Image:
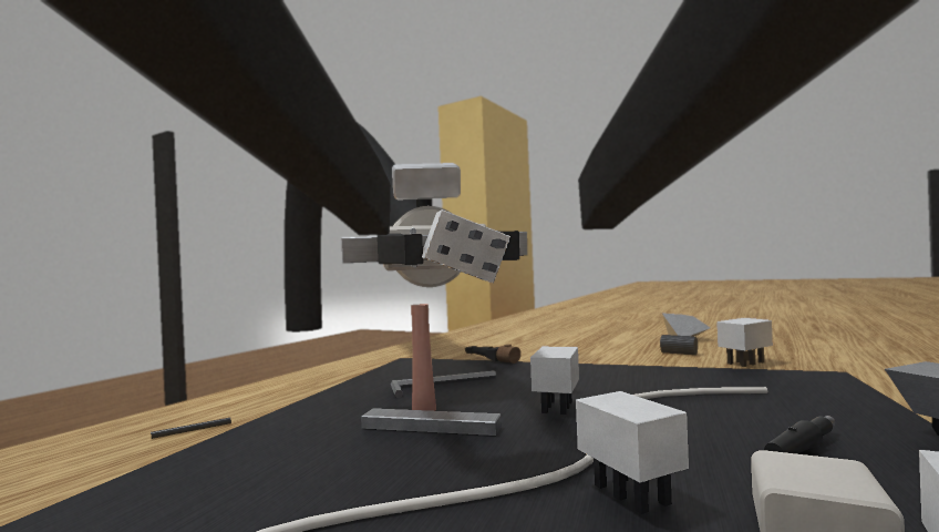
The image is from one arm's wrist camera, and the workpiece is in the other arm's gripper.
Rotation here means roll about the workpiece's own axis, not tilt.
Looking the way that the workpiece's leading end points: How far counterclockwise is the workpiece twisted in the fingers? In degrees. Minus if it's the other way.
23
